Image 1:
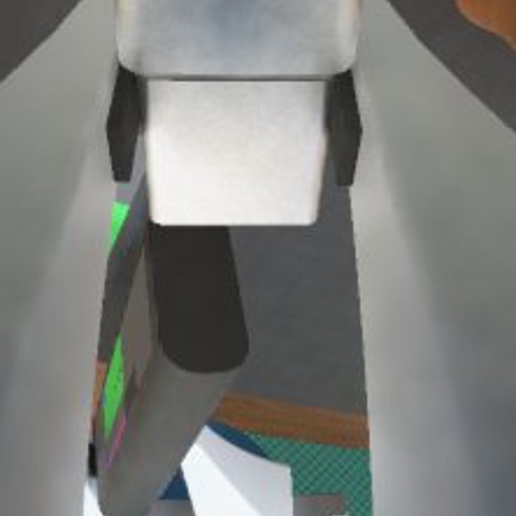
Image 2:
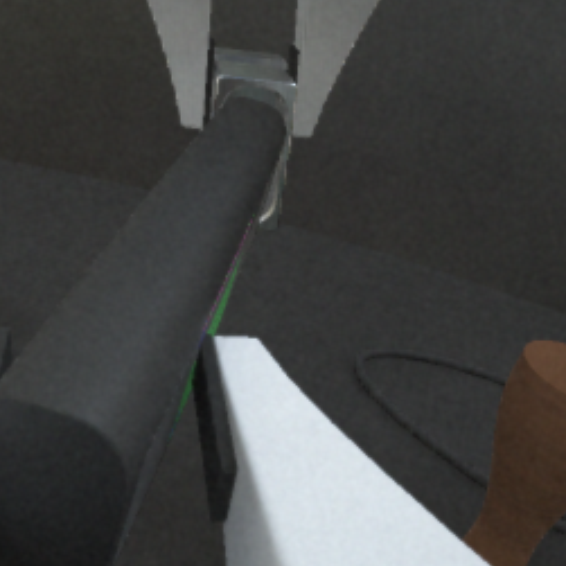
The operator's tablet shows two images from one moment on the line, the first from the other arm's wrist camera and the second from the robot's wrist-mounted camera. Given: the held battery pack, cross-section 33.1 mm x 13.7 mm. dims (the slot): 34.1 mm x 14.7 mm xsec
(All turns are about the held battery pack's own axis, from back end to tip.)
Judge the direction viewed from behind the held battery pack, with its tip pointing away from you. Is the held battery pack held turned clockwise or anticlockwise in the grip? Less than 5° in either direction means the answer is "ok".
Clockwise
